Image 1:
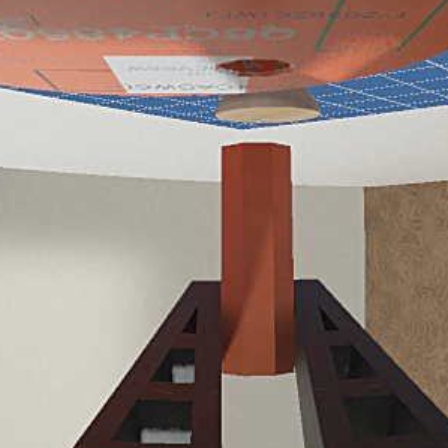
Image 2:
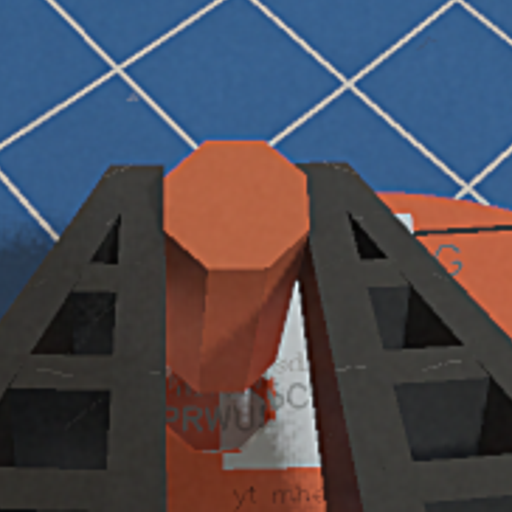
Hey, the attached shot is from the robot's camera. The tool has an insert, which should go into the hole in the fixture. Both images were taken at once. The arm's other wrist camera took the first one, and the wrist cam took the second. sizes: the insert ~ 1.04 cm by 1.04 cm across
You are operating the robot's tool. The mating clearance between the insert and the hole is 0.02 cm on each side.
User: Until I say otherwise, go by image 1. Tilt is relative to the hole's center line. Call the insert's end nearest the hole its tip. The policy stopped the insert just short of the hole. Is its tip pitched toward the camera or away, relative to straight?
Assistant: Its tip is pitched away from the camera.
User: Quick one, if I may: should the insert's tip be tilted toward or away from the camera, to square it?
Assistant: Toward
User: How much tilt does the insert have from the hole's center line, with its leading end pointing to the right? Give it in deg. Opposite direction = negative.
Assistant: -0.4
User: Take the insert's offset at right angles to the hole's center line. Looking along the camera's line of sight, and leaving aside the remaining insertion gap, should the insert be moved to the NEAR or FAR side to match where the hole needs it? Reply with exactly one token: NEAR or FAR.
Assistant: NEAR
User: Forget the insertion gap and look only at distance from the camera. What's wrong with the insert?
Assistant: Too far from the camera.
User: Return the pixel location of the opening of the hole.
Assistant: (255, 68)
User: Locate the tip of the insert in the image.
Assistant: (255, 148)
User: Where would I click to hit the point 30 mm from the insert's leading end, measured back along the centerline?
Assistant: (257, 348)
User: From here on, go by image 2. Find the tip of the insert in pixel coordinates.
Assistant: (220, 341)
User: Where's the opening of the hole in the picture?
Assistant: (215, 398)
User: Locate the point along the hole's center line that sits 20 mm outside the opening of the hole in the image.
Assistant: (223, 324)
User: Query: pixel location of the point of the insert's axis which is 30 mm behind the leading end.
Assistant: (234, 221)
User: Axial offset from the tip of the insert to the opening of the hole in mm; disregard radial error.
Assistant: 12 mm
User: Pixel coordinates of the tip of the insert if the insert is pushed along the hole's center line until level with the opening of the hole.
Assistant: (215, 384)
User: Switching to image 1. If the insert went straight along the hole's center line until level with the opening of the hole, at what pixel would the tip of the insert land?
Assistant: (254, 70)
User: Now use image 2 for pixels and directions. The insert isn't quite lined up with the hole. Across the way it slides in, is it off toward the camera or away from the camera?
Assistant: away
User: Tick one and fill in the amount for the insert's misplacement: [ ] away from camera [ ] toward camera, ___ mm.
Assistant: Away from camera, 2 mm
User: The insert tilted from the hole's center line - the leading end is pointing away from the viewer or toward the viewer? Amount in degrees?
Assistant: away, 4.4°
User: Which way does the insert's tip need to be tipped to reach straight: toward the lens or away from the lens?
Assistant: Toward the lens, by 4.4°.
